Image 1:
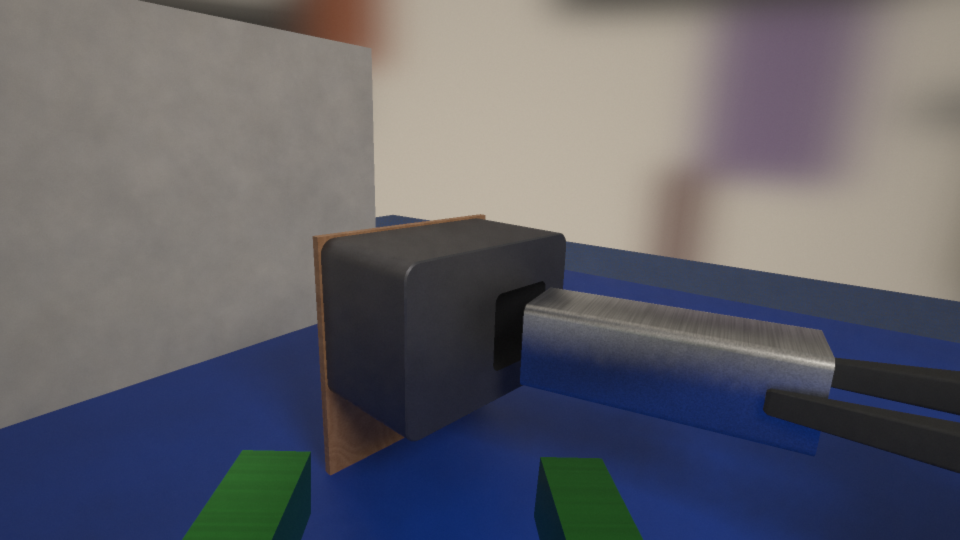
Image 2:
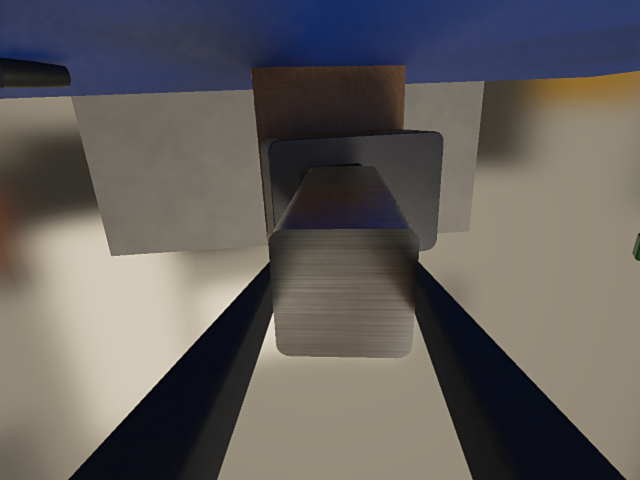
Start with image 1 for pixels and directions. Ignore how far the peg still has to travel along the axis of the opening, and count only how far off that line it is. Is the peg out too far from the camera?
No

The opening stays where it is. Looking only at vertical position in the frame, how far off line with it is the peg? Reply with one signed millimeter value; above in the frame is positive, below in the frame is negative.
-1.7 mm

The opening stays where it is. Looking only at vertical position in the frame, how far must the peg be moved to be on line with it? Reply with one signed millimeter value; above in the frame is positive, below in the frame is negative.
+1.7 mm

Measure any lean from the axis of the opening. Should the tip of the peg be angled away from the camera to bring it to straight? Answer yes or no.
yes

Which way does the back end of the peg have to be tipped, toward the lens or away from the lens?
Toward the lens

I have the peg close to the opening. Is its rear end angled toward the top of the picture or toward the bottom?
Top

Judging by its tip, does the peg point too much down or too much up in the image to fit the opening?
down
